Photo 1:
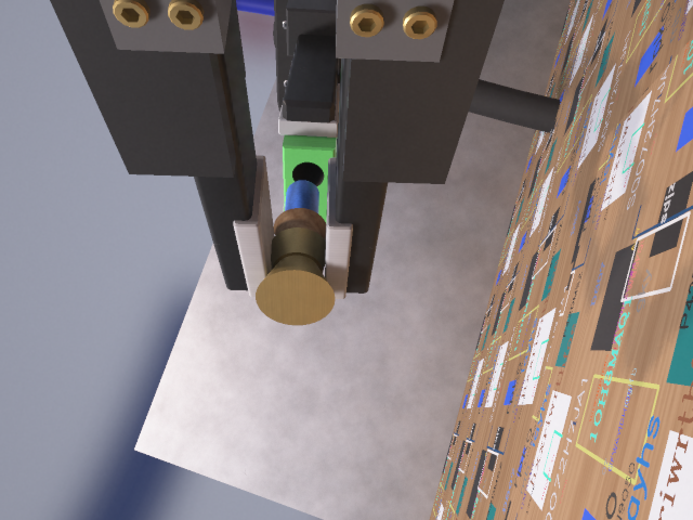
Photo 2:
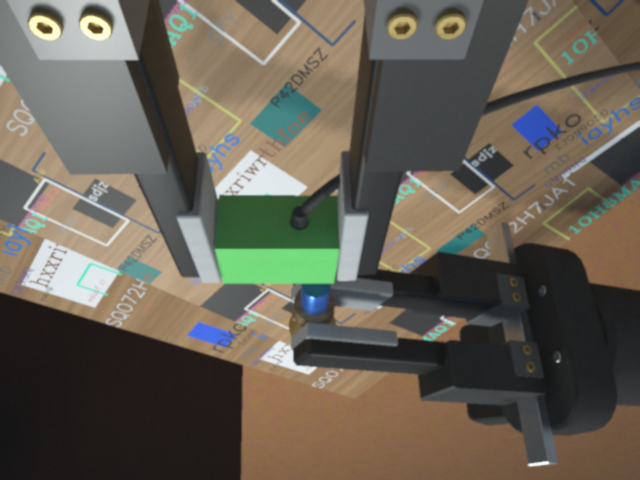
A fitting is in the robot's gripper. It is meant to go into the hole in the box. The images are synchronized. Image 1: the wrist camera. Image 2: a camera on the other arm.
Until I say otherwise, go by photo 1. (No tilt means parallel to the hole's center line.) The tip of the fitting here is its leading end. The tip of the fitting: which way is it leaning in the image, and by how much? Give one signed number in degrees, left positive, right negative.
2°

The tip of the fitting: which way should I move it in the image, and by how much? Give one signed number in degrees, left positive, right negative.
-2°

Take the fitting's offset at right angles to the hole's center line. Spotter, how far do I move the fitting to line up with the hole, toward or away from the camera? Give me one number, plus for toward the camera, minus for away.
-7.6 mm

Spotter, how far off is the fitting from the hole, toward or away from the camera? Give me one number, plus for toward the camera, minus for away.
+7.6 mm

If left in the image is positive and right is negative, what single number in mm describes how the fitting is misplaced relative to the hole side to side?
+1.0 mm
